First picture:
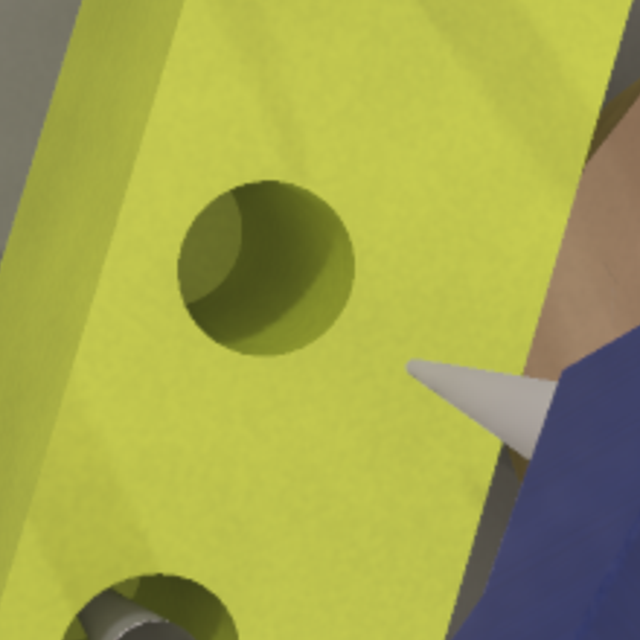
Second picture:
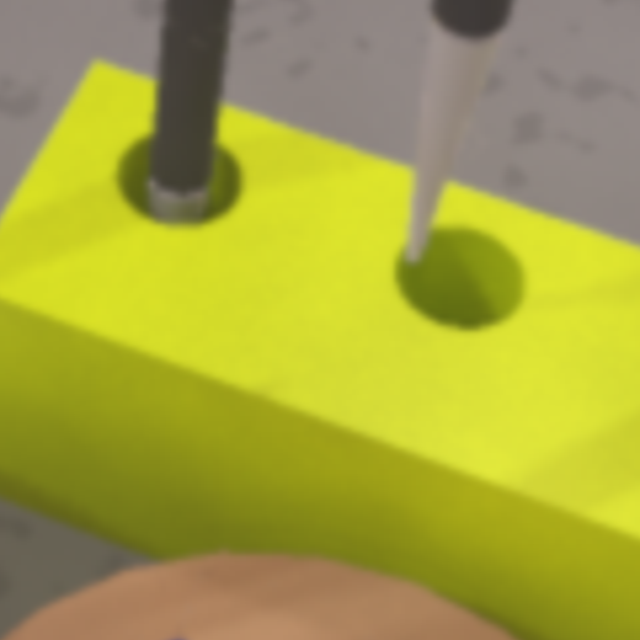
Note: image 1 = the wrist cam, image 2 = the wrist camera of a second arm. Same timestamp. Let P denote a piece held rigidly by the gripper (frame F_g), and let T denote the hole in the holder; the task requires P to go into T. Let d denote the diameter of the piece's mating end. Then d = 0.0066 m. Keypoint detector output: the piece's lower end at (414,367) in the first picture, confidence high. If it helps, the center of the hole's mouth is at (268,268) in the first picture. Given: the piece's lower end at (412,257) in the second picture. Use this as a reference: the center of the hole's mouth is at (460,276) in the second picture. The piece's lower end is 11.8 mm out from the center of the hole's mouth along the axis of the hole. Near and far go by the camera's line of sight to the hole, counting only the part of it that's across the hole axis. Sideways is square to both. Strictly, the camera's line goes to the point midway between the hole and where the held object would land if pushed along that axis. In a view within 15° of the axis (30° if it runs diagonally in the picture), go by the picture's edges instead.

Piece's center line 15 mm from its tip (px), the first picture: (485,396)
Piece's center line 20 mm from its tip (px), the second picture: (443,122)
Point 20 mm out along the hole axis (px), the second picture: (493,151)
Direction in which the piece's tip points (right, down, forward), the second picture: [-0.03, 0.65, 0.76]
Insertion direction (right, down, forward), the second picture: [-0.03, 0.65, 0.76]
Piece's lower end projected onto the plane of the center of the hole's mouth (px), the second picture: (395,328)
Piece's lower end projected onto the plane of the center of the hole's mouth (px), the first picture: (365,347)
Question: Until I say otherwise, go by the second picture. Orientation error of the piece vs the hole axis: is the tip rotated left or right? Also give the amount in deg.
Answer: 0°
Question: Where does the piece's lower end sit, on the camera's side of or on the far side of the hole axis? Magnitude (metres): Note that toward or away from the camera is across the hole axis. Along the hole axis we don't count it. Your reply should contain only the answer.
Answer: 0.0087 m to the camera's side
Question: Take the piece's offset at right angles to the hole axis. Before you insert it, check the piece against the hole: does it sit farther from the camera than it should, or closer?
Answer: Closer
